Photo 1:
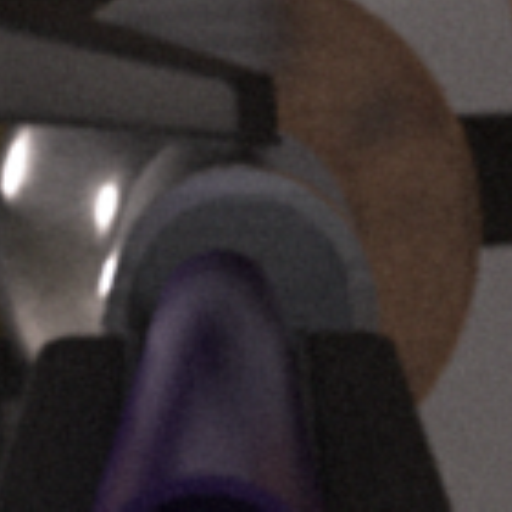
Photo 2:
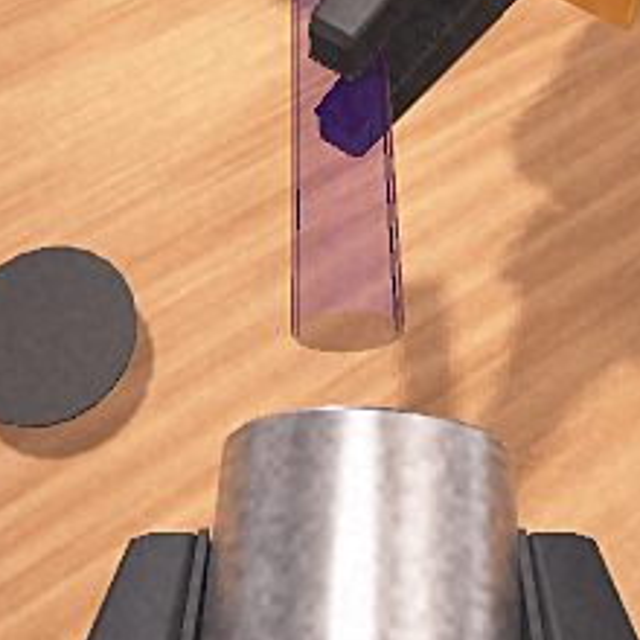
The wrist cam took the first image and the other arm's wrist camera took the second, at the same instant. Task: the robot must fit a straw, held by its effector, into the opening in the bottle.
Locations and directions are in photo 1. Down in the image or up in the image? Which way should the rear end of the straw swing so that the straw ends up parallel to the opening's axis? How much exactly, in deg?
Down, 5 degrees
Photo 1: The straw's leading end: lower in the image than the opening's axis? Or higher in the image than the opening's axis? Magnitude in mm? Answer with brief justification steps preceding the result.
Tip at (220, 317), opening at (241, 317)
Gap along the axis ≈ 9.6 mm
Pushed straight in, it lands at (219, 289)
Its miss has a component of 27.7 px up in the image
Scale that way ≈ 12.51 px/mm
Offset = 27.7 / 12.51 = 2.2 mm
=> Higher, 2.2 mm
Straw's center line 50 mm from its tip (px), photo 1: (212, 470)
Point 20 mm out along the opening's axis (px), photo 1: (245, 384)
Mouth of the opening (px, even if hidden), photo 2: (369, 453)
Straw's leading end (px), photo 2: (348, 332)
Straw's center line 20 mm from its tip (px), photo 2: (341, 132)
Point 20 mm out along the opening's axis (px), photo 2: (378, 232)
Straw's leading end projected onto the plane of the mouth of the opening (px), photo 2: (341, 445)
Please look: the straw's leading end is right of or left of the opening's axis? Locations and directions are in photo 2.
Left
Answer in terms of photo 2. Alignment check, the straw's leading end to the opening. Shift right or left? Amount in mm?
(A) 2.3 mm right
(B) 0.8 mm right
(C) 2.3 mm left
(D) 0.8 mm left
A
